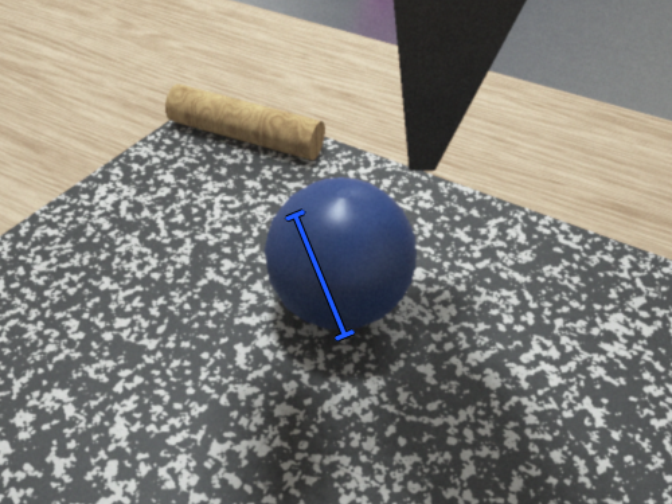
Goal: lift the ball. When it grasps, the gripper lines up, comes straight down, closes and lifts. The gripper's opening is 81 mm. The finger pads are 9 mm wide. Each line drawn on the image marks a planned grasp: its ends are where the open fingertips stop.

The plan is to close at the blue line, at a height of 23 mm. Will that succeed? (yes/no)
yes
